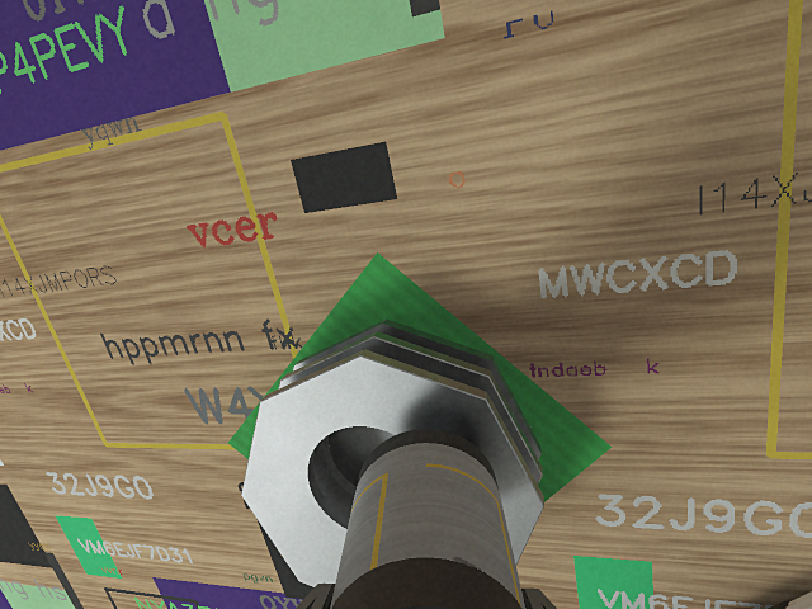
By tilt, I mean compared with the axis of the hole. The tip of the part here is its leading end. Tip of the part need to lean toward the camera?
Yes
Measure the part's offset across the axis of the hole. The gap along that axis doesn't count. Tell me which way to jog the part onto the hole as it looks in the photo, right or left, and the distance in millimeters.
Left, 18.6 millimeters
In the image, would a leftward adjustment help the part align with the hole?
Yes
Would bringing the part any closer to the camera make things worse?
Yes
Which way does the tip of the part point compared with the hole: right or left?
Left
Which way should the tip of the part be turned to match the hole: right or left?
Right
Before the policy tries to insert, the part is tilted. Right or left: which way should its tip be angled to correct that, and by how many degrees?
Right, 8.0 degrees
